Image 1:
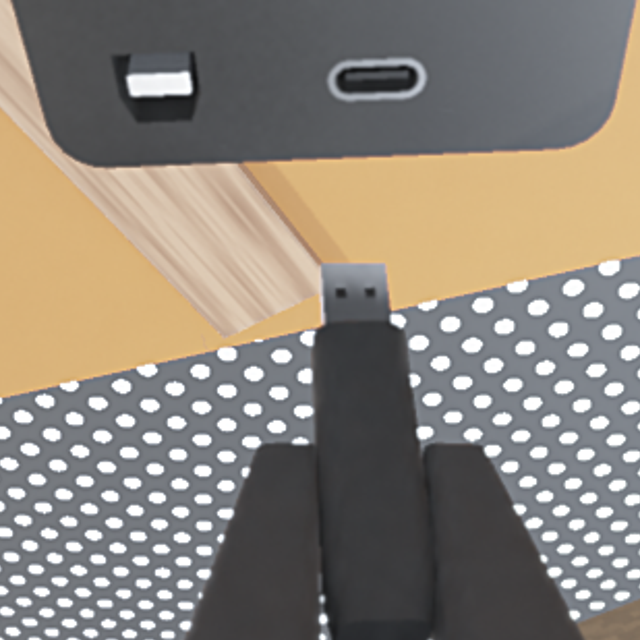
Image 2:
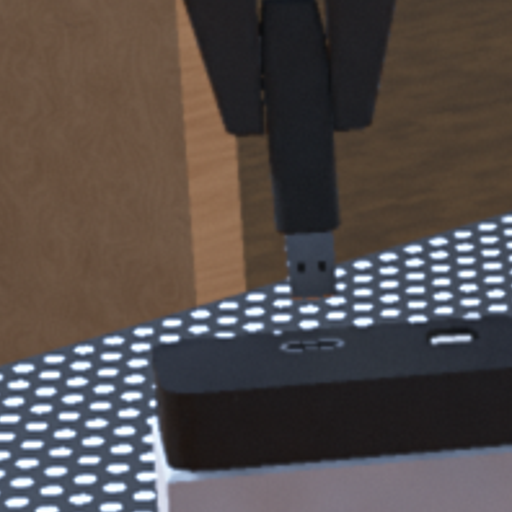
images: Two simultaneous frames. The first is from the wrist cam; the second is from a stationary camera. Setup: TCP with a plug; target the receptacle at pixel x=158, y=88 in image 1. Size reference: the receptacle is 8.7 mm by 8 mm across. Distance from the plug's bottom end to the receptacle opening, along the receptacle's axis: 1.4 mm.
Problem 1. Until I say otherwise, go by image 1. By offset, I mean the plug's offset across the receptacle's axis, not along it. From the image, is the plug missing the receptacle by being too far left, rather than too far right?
No
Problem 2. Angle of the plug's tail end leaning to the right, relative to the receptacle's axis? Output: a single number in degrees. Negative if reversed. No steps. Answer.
+1.3
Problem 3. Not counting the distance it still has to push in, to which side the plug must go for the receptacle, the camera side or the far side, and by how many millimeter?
To the camera side, 24.7 mm.
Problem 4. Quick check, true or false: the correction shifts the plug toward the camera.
True
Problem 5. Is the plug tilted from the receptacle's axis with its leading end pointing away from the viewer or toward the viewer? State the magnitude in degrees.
Away, 0.7°
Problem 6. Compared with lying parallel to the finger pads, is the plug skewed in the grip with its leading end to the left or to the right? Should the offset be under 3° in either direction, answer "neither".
neither
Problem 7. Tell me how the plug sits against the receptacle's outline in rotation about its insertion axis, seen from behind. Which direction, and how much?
Clockwise, 3.7 degrees
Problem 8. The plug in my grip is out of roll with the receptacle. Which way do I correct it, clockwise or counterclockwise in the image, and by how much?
Counterclockwise, by 3.7°.
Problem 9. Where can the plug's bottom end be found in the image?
(351, 284)
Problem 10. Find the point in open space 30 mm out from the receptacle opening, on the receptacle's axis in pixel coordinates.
(132, 277)
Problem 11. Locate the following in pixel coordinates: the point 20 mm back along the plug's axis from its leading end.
(361, 401)
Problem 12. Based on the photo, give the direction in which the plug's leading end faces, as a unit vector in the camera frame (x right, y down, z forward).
[-0.05, -0.79, 0.62]
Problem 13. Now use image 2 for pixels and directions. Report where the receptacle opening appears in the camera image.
(451, 334)
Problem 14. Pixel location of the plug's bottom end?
(313, 292)
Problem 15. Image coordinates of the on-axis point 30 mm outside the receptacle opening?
(443, 159)
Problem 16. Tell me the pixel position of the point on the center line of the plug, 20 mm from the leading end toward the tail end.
(304, 180)
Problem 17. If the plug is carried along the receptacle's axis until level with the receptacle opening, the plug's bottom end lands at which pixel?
(314, 300)
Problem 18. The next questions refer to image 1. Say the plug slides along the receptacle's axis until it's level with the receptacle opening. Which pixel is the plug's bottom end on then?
(351, 277)
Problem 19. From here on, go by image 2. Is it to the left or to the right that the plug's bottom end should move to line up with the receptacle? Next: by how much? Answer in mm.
Right, 22.8 mm
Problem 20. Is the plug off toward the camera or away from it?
away
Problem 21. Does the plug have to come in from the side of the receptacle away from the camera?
Yes
